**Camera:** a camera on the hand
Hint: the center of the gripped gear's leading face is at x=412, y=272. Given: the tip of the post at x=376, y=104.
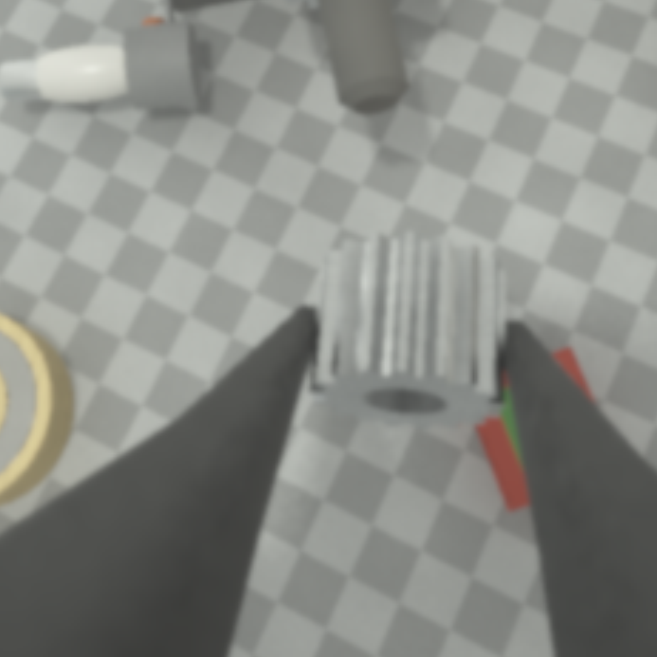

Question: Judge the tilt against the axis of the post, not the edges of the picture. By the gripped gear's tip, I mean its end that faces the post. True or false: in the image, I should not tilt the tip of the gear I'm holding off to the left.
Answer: False
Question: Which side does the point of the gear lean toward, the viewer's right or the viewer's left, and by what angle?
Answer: The viewer's right, 14°
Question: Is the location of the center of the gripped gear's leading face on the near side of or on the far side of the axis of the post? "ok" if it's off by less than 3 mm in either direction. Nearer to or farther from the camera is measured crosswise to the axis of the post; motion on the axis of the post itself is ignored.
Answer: ok
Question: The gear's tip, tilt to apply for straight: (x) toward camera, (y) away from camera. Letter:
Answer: x
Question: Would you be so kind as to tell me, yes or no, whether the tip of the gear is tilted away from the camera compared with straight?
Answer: Yes
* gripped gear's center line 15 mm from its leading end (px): x=406, y=372
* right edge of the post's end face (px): x=399, y=99
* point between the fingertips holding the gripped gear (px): x=409, y=324
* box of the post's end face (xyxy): [353, 94, 399, 114]
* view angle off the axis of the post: 68°
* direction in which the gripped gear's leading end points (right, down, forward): [0.12, -0.87, 0.48]
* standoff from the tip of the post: 26.4 mm
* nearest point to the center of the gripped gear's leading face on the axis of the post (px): x=412, y=271
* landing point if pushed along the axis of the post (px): x=376, y=105
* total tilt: 18°
